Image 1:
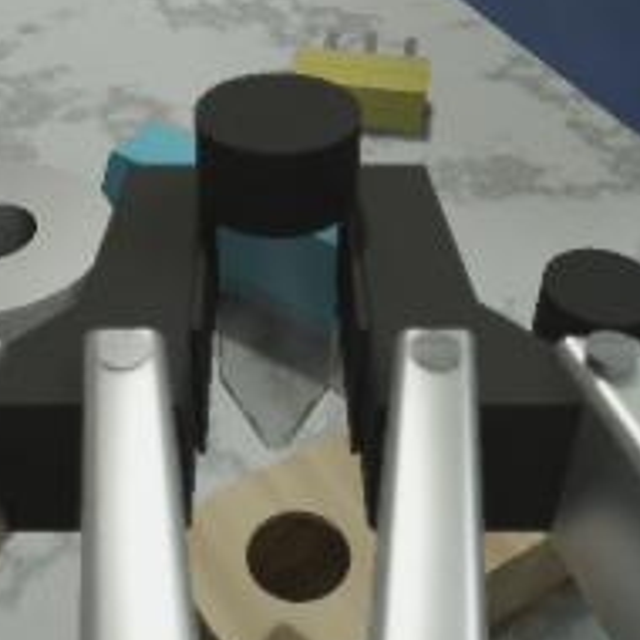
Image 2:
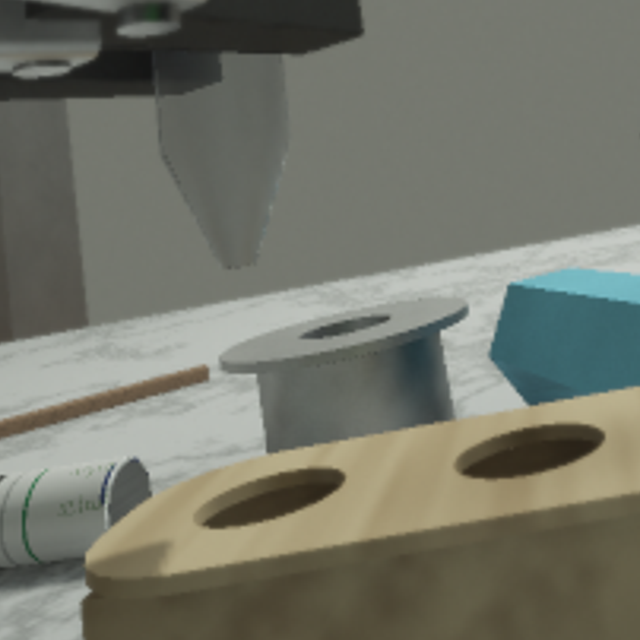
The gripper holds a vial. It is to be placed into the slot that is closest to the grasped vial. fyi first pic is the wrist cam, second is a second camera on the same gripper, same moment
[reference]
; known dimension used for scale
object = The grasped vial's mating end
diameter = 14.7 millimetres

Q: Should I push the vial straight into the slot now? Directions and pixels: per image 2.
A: Not yet. Swing the vial's top 2° left, pivoting on its leading end. Move the vial 4.2 mm to the near side. Then guide it straight in.
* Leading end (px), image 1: (276, 440)
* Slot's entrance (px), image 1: (298, 554)
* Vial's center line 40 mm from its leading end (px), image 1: (277, 188)
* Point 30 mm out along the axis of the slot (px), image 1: (302, 416)
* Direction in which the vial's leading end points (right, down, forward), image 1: [0.00, 0.81, 0.58]
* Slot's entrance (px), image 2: (270, 495)
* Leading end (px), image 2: (239, 266)
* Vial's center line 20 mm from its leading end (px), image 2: (221, 87)
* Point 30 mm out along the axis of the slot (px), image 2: (229, 194)
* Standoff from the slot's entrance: 22.3 mm
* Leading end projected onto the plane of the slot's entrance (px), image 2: (268, 484)
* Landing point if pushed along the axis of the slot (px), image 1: (275, 539)
